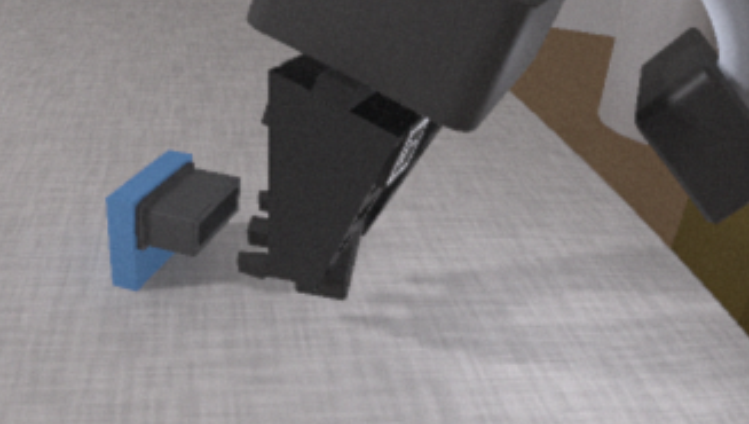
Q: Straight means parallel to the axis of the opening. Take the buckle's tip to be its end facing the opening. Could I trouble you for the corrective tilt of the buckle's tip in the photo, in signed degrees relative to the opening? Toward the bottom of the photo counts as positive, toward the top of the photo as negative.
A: -3°

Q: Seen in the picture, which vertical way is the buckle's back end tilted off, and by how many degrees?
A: Up, 3°

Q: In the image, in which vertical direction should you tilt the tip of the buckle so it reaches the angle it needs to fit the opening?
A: Up

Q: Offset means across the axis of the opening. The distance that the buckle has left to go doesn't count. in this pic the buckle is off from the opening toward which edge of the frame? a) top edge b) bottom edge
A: b

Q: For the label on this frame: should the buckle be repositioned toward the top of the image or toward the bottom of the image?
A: Top

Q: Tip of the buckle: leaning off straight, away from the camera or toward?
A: Toward

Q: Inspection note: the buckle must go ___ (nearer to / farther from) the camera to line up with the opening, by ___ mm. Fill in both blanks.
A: Farther from, 16.5 mm

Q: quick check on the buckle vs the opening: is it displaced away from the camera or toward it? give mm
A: toward the camera, 16.5 mm

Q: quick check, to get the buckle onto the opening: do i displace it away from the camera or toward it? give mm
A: away from the camera, 16.5 mm
